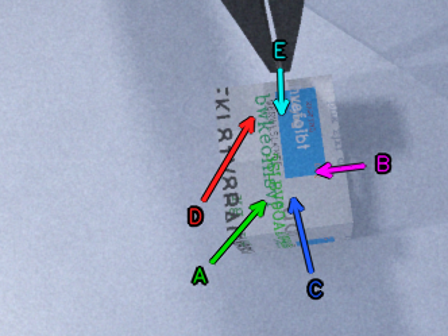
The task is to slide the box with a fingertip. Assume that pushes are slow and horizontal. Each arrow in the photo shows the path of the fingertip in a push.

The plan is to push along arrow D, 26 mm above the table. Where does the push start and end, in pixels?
From (204, 199) to (251, 119)

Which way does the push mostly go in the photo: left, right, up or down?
up

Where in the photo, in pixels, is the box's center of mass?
(285, 167)

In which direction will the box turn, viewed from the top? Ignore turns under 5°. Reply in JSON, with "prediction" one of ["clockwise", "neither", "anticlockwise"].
{"prediction": "clockwise"}
